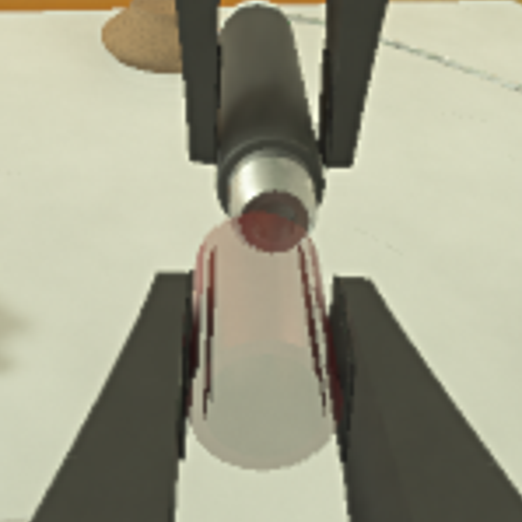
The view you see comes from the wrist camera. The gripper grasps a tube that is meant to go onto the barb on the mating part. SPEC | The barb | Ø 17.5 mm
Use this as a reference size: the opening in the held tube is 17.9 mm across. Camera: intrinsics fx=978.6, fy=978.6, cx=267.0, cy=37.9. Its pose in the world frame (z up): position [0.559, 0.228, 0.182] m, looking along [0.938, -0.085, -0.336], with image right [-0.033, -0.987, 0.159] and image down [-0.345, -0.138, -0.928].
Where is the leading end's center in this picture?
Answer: (257, 267)
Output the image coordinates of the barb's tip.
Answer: (274, 221)
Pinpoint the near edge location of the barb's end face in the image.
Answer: (271, 190)
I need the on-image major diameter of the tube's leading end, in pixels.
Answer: 124 px
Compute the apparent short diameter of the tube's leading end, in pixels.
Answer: 108 px
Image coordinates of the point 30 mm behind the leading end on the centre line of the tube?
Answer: (263, 369)
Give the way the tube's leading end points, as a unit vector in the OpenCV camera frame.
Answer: [-0.04, -0.30, 0.95]
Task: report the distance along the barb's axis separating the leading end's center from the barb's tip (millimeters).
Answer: 11.2 mm
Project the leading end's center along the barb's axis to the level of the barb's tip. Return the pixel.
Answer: (255, 236)
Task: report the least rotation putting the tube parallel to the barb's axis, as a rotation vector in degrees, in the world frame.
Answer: [0, 0, 0]
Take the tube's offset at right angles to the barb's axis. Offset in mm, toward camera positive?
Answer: -2.9 mm
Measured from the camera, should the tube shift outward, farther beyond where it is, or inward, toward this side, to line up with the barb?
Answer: Inward
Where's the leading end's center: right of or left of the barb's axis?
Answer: Left
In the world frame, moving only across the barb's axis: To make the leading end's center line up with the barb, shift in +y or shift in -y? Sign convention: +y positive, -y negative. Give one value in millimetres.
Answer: -3.1
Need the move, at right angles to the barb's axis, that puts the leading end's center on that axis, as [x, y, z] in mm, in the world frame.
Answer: [0.2, -3.1, 3.7]
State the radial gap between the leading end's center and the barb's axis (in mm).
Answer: 4.8 mm
